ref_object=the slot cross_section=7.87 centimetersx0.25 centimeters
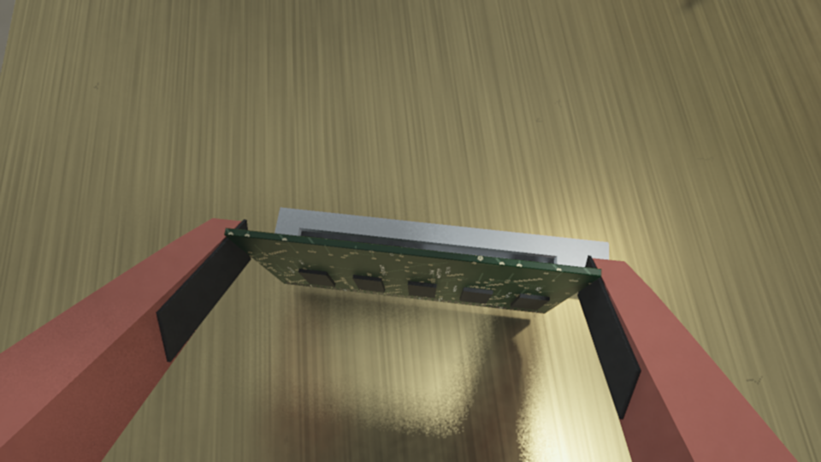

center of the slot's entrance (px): x=425, y=247
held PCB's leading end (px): x=412, y=296
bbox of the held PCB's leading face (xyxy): [289, 279, 538, 313]
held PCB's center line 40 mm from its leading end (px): x=409, y=261
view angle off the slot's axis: 17°
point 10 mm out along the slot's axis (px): x=426, y=237
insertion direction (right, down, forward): [0.02, 0.32, 0.95]
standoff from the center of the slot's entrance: 0.0 cm
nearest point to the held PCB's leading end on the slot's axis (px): x=425, y=247
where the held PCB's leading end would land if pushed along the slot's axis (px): x=412, y=296

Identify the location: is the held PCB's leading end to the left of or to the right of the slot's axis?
left

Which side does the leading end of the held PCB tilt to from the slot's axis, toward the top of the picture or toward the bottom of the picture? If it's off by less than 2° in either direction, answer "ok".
ok

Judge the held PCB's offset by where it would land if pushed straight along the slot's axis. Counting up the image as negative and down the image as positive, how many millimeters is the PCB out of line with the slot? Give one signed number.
+15 mm

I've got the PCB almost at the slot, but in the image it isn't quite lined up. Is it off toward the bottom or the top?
bottom
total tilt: 0°
